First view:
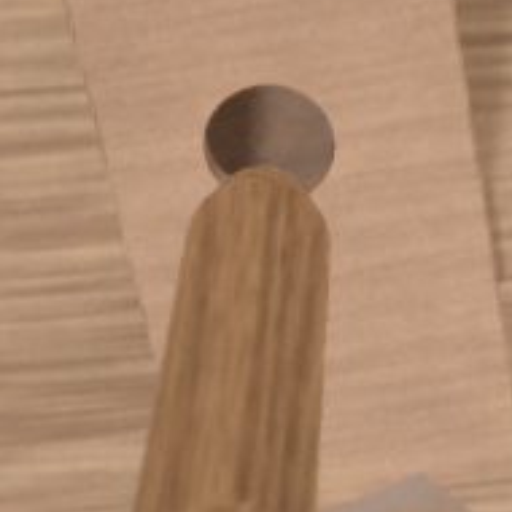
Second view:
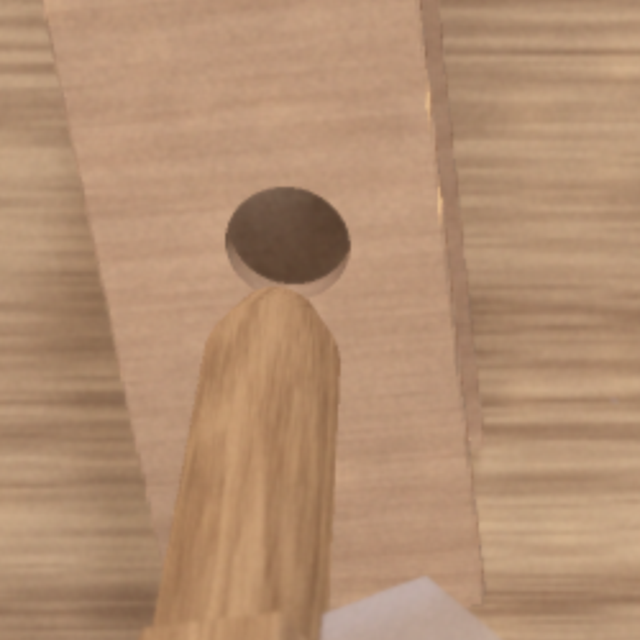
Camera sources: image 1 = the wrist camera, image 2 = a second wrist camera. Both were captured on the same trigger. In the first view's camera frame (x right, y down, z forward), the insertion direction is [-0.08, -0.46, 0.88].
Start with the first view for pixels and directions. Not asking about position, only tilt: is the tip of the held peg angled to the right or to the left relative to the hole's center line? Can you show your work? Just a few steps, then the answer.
Tip at [263, 207]
30 mm back along its center line: [241, 378]
If it were straight, that would be at [256, 368]
The difference has a component of 13.9 px to the left
At about 13.35 px/mm, that's 13.9 / 13.35 = 1.0 mm
Its back end leans asin(1.0 / 30) = 2° that way, so its tip points to the right
Answer: Right
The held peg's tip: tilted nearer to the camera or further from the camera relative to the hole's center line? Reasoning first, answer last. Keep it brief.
Tip at [263, 207]
30 mm back along its center line: [241, 378]
If it were straight, that would be at [256, 368]
The difference has a component of 11.4 px further from the camera
At about 11.58 px/mm, that's 11.4 / 11.58 = 1.0 mm
Its back end leans asin(1.0 / 30) = 2° that way, so its tip points nearer to the camera
Answer: Nearer
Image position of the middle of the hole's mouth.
[269, 145]
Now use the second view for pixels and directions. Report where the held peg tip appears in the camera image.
[276, 326]
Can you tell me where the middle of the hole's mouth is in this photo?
[287, 244]
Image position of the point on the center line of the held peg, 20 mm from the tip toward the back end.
[264, 430]
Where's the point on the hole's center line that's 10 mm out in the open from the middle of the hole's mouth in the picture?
[279, 288]
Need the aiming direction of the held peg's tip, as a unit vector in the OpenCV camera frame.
[-0.05, -0.49, 0.87]
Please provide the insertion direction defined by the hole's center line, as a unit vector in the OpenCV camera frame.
[-0.01, -0.51, 0.86]
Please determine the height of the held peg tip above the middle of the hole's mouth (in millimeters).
16.3 mm
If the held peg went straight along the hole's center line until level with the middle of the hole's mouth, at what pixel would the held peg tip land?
[290, 251]
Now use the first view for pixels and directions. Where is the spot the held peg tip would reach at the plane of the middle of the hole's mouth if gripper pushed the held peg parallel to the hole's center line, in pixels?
[266, 138]
